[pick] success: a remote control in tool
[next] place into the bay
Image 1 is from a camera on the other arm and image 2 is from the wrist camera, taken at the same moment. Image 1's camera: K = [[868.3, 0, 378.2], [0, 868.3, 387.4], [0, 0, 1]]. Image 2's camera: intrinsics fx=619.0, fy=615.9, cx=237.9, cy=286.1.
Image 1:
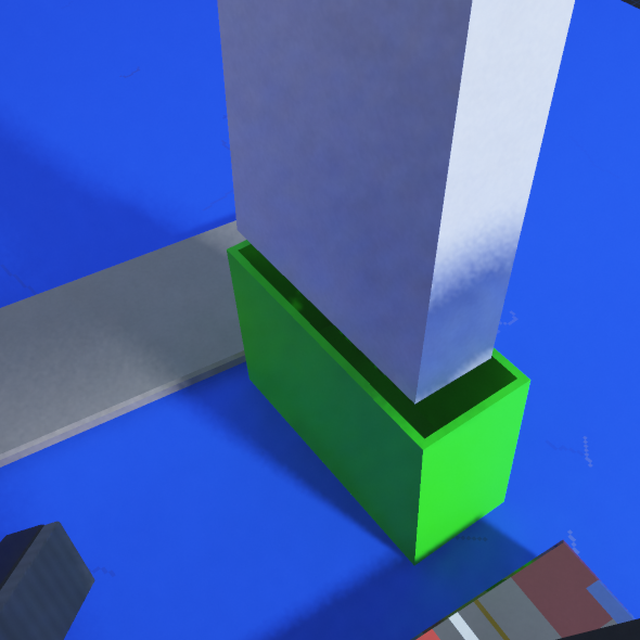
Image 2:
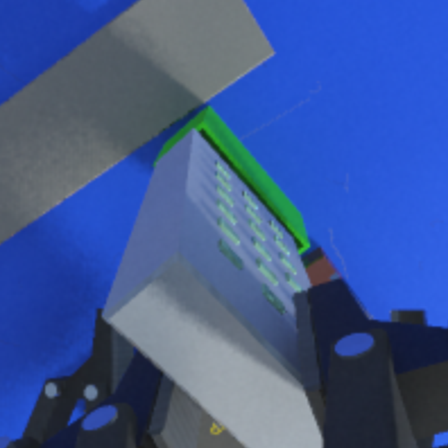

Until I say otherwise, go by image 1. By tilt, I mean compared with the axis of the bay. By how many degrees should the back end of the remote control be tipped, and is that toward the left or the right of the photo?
3°, toward the left.

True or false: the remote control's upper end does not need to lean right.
true

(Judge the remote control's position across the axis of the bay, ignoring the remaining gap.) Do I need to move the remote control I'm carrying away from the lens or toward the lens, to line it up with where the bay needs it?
I need to move it toward the lens.

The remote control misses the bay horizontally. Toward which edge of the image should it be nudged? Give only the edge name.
right

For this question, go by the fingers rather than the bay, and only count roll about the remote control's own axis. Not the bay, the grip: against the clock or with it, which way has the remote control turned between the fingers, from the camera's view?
against

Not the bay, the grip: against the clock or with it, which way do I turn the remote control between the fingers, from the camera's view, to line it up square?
with

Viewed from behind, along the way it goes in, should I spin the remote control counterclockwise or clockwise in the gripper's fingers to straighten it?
clockwise
